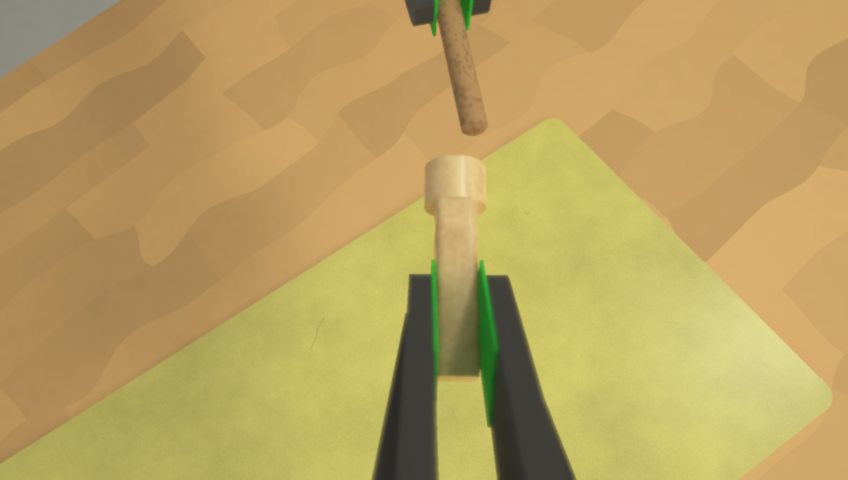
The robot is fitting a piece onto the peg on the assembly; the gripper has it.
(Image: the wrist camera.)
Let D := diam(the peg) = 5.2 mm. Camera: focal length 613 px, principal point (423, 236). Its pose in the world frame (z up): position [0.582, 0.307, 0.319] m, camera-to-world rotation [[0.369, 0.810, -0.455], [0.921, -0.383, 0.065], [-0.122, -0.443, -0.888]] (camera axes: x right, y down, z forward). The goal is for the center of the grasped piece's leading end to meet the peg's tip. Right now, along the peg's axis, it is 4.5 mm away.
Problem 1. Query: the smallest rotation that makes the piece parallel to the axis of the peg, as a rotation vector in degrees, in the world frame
[2, 1, 10]
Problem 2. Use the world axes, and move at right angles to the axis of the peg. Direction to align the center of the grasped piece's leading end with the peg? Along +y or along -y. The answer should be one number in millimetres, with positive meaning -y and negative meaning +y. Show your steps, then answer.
Move right ≈ 5.4 mm, along [0.23, 0.97, 0.06]
Move to the far side ≈ -4.3 mm, along [-0.14, 0.09, -0.99]
y: 5.4 × 0.97 + -4.3 × 0.09 = 4.9 mm
So: -4.9
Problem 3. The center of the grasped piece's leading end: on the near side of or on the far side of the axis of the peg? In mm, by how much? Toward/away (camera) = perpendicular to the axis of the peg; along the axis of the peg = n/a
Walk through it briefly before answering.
Leading end at (454, 167), peg at (475, 131)
Gap along the axis ≈ 4.5 mm
Pushed straight on, it lands at (450, 146)
Its miss has a component of 9.7 px to the far side
Scale that way ≈ 2.28 px/mm
Offset = 9.7 / 2.28 = 4.3 mm
So: 4.3 mm to the far side
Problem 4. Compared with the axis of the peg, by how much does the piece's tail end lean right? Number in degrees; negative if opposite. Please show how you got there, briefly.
Leading end at (454, 167)
30 mm back along its center line: (455, 318)
If it were straight, that would be at (485, 316)
The difference has a component of 29.5 px left
At about 5.53 px/mm, that's 29.5 / 5.53 = 5.3 mm
Its tail end leans asin(5.3 / 30) = 10° that way, so its leading end points right
So: -10
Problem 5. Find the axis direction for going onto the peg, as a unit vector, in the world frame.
[-0.96, 0.22, 0.16]
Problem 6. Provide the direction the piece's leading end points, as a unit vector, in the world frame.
[-0.91, 0.39, 0.14]
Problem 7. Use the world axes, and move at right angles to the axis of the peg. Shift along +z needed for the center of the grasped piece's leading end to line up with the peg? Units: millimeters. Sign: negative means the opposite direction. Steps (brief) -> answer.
Move right ≈ 5.4 mm, along [0.23, 0.97, 0.06]
Move to the far side ≈ -4.3 mm, along [-0.14, 0.09, -0.99]
z: 5.4 × 0.06 + -4.3 × -0.99 = 4.6 mm
So: 4.6
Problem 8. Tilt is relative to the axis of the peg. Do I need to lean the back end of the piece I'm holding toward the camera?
No.
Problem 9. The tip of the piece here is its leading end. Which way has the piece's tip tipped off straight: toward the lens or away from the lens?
Away from the lens, by 2°.
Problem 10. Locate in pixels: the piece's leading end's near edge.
(451, 153)
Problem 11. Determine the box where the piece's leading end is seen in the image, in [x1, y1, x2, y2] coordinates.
[424, 153, 485, 179]
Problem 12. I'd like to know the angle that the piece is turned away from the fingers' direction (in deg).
43
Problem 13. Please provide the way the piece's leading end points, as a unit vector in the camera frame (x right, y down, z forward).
[0.01, -0.95, 0.32]
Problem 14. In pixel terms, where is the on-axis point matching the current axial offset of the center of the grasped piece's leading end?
(480, 152)
